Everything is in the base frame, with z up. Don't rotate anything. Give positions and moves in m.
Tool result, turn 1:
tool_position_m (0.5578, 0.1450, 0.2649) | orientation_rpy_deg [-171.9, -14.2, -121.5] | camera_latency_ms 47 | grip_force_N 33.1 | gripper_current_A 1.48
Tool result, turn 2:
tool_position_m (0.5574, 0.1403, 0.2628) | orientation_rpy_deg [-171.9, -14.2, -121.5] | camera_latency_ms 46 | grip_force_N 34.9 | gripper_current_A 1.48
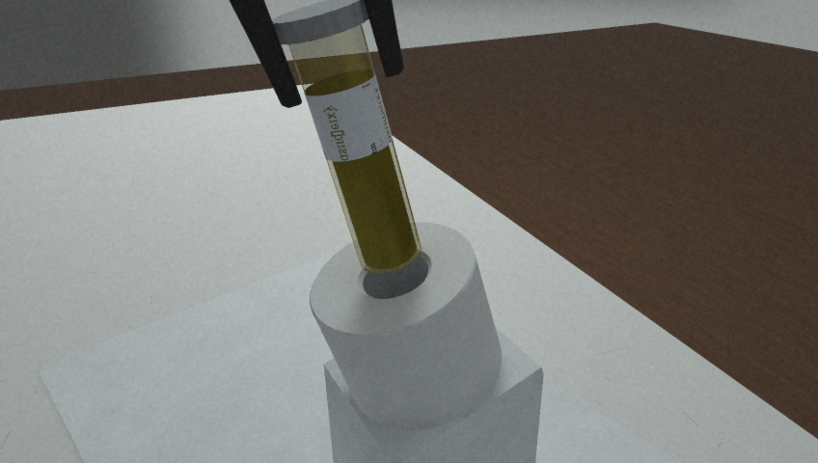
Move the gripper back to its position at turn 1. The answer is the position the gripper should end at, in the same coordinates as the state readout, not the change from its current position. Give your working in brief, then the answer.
Now at (0.5574, 0.1403, 0.2628)
Move by (0.0004, 0.0047, 0.0021)
x: 0.5574 + 0.0004 = 0.5578
y: 0.1403 + 0.0047 = 0.1450
z: 0.2628 + 0.0021 = 0.2649
Final answer: (0.5578, 0.1450, 0.2649)
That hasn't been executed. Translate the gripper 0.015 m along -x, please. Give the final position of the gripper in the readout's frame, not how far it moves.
(0.5424, 0.1403, 0.2628)
